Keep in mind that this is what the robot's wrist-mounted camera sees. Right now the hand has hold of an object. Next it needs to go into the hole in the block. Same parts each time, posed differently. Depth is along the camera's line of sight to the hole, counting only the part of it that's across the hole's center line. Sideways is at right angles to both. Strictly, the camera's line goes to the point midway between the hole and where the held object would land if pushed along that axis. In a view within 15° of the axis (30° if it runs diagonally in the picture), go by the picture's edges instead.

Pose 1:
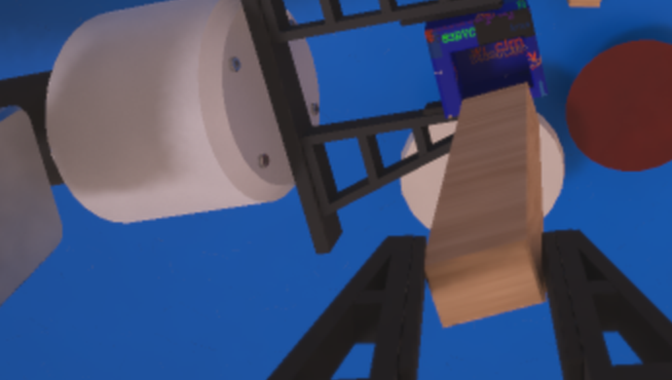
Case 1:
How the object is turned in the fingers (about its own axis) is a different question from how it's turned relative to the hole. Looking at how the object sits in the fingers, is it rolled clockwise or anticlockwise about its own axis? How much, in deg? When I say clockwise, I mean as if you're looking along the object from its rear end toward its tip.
anticlockwise, 17°
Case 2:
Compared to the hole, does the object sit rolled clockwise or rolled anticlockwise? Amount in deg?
anticlockwise, 4°
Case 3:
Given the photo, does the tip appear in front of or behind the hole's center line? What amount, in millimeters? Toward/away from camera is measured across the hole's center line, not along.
behind, 2.4 mm
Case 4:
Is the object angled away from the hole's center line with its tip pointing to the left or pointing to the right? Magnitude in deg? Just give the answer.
right, 5°
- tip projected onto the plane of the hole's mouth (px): (496, 77)

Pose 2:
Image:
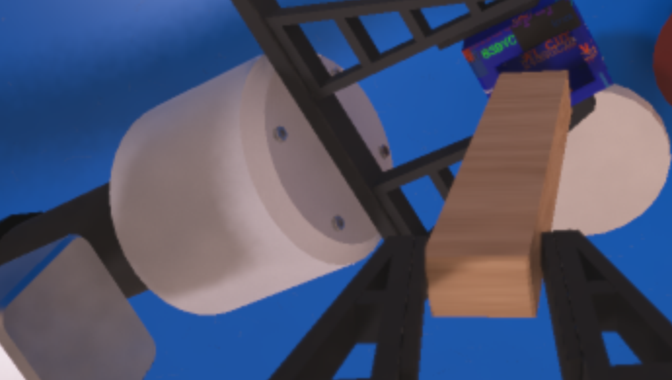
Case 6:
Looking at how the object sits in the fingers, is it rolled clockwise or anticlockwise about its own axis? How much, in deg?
anticlockwise, 7°
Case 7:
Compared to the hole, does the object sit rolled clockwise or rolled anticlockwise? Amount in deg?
clockwise, 22°
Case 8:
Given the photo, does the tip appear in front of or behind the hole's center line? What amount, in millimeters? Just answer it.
behind, 1.4 mm
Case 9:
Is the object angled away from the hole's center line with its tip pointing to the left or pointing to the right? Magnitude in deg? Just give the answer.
right, 10°
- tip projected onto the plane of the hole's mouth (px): (534, 80)

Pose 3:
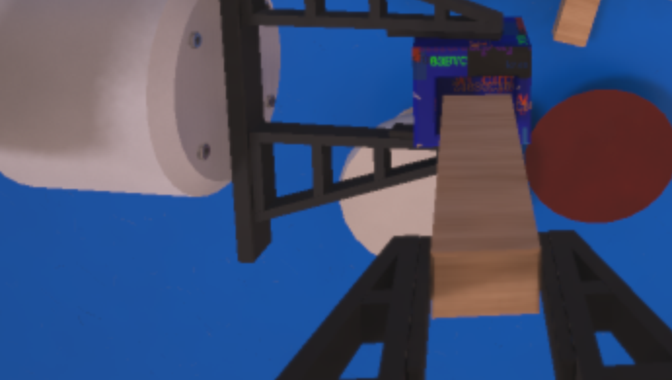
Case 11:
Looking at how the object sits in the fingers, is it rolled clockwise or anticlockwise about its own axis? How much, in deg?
0°
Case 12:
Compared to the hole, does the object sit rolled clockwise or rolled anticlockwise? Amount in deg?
0°
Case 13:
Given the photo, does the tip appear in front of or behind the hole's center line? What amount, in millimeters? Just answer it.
0.0 mm
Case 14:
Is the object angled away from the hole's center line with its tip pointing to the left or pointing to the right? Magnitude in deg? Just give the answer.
0°
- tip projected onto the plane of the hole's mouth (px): (476, 106)

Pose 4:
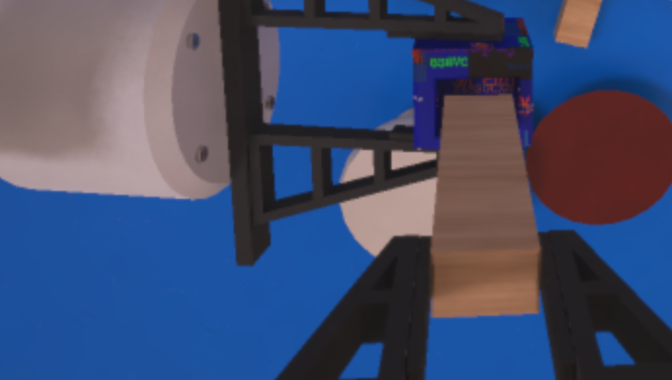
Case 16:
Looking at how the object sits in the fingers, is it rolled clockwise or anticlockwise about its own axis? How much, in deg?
0°
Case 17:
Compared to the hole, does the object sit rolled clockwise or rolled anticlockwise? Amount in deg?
0°
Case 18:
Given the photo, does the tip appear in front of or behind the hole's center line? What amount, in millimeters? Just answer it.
behind, 0.4 mm
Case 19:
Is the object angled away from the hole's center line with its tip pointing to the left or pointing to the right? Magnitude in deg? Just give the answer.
0°
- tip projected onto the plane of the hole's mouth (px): (478, 109)

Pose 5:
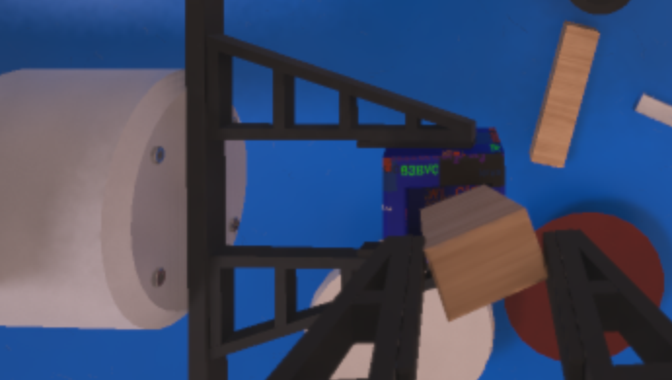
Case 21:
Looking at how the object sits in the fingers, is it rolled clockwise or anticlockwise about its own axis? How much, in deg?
anticlockwise, 19°
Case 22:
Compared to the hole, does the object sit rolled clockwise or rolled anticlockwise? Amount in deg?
anticlockwise, 19°
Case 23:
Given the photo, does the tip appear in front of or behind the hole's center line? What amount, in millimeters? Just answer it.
in front, 0.3 mm
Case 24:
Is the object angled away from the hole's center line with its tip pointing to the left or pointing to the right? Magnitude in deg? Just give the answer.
left, 3°
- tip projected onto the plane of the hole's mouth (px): (459, 215)

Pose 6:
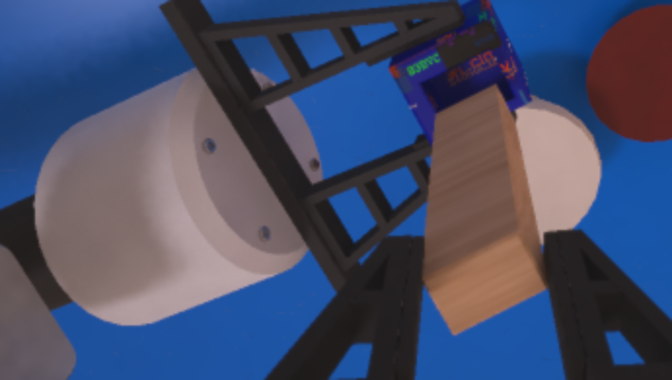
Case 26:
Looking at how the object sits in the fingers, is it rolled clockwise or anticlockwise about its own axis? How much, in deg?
anticlockwise, 26°
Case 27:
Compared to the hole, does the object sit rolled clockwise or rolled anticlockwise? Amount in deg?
0°
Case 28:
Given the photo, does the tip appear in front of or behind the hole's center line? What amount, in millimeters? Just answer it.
behind, 1.0 mm
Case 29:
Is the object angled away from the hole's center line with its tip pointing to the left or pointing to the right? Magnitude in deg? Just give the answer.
0°
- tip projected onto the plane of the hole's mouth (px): (474, 93)

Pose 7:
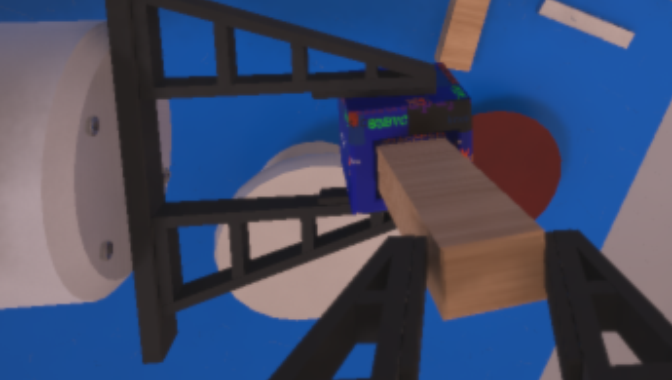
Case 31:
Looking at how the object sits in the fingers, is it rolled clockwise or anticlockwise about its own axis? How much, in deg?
anticlockwise, 3°
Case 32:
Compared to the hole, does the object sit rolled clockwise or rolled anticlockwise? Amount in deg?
0°
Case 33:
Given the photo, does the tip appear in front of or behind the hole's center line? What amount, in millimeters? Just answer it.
in front, 2.3 mm
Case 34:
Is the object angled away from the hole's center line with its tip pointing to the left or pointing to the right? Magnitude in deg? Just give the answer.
left, 4°
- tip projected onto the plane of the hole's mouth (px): (410, 160)
